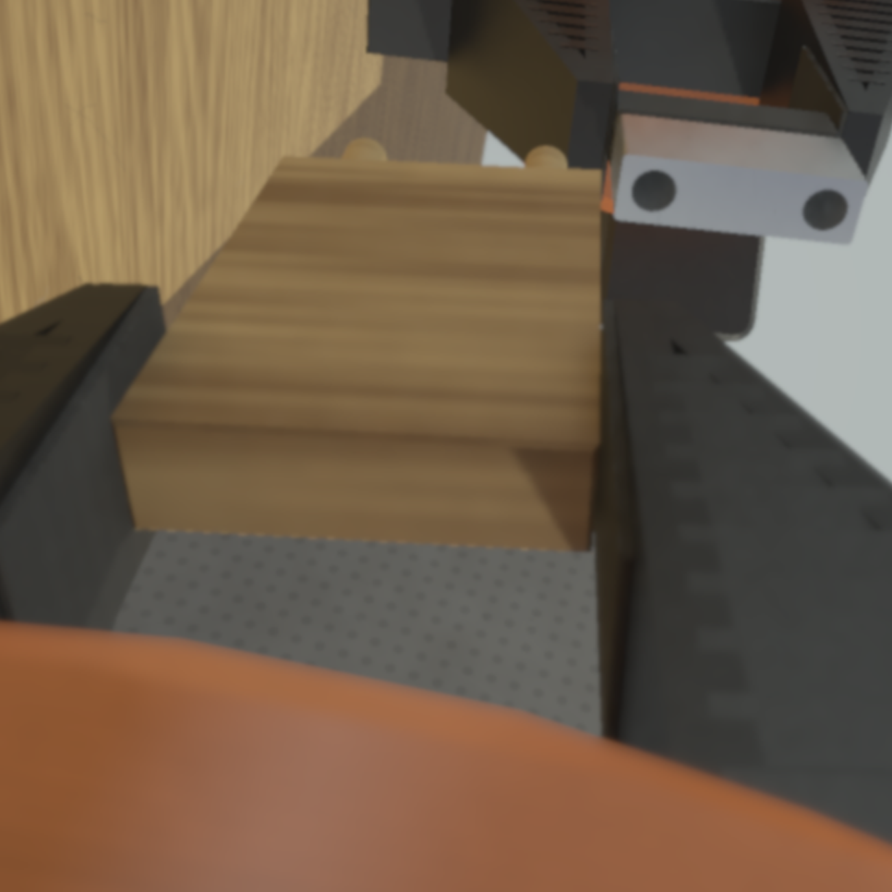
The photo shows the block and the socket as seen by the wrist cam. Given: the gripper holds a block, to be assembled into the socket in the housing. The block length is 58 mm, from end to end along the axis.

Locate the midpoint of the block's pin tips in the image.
(456, 159)
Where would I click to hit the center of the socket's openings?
(739, 200)
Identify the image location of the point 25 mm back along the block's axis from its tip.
(425, 263)
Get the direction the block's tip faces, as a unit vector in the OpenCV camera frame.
[0.04, -0.51, 0.86]
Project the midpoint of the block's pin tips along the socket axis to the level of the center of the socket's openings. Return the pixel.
(457, 153)
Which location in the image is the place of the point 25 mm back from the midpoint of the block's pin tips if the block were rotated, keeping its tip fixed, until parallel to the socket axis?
(434, 264)
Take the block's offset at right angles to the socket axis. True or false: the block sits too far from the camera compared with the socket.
False
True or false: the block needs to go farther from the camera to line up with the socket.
True
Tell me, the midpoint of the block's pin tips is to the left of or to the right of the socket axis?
left
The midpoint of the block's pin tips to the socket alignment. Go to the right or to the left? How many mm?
31.5 mm right
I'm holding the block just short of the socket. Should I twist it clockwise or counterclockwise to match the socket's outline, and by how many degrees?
Clockwise, 5 degrees.
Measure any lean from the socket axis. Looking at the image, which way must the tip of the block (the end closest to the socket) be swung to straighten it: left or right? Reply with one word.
left
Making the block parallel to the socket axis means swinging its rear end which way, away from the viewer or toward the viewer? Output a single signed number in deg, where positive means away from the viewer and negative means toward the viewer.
0
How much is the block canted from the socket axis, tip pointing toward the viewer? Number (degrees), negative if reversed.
0
